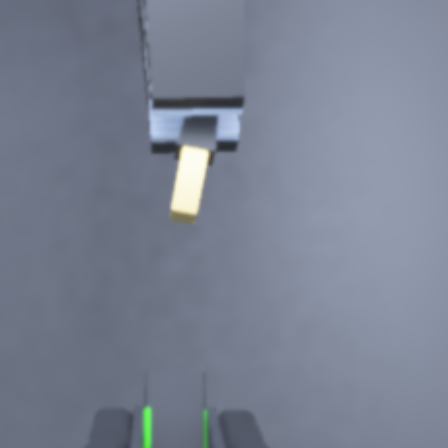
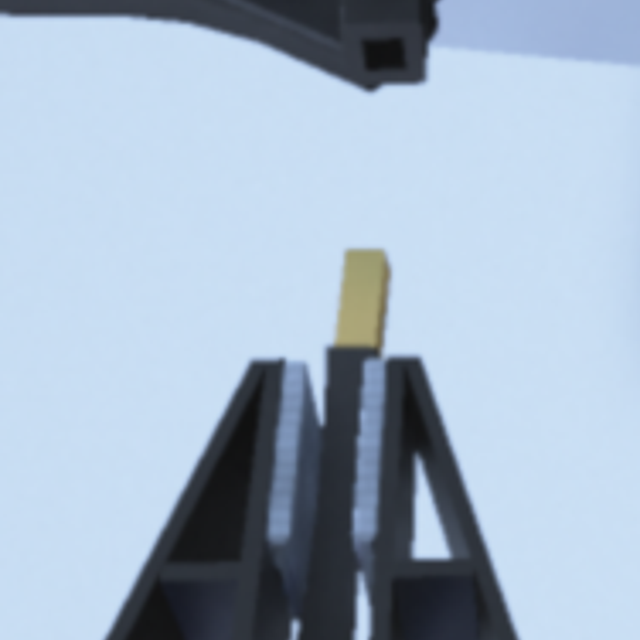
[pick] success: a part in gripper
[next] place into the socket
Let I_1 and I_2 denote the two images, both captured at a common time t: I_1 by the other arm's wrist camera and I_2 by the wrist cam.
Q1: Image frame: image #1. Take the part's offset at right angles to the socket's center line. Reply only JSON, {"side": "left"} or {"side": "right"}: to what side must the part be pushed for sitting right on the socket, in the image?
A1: {"side": "left"}

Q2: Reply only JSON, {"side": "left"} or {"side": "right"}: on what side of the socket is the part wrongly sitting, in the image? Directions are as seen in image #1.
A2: {"side": "right"}

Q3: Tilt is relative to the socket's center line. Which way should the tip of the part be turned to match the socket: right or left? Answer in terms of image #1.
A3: Right

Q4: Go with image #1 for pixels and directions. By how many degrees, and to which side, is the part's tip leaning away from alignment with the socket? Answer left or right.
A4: 9.5 degrees, left

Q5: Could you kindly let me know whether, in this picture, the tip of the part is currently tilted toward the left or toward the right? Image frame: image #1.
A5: The tip is tilted toward the left.

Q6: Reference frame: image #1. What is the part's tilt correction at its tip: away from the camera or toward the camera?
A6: The tip needs 3.5° toward the camera.

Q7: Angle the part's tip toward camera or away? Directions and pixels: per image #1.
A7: toward
